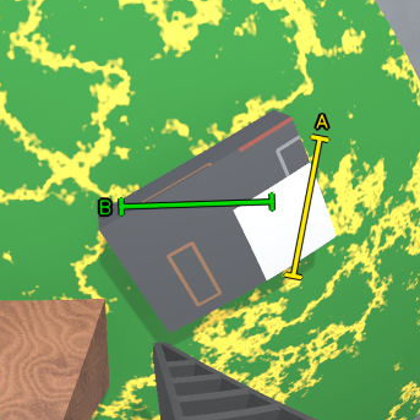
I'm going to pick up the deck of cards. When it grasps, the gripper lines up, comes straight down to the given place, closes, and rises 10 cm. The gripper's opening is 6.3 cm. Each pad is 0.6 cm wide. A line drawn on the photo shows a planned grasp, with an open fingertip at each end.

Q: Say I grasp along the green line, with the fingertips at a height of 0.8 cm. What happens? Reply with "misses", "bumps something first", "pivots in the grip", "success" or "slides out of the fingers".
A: bumps something first
